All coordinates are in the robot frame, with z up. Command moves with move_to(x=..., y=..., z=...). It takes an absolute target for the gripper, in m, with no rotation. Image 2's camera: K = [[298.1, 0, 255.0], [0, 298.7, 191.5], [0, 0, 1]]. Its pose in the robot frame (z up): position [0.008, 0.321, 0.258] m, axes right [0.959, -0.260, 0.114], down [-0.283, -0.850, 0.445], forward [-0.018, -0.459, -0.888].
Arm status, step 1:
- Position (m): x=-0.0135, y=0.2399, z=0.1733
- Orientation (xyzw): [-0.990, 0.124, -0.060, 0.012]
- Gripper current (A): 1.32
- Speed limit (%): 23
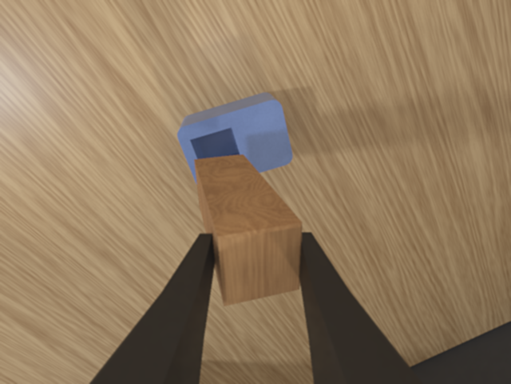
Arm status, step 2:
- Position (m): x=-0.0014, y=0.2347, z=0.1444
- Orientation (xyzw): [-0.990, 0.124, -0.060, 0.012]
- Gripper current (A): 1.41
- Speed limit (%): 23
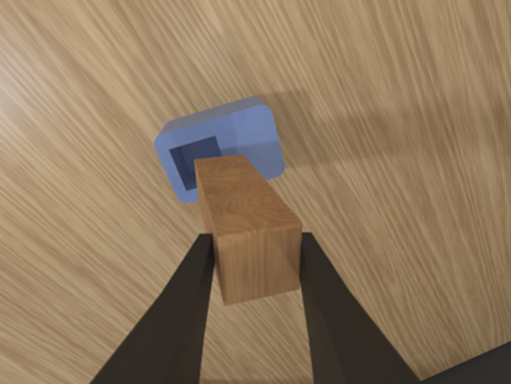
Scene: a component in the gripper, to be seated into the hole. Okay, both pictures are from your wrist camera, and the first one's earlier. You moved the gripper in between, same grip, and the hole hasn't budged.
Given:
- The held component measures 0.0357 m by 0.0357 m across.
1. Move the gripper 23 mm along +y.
move_to(x=-0.0014, y=0.2577, z=0.1444)
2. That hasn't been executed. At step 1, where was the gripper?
x=-0.0135, y=0.2399, z=0.1733
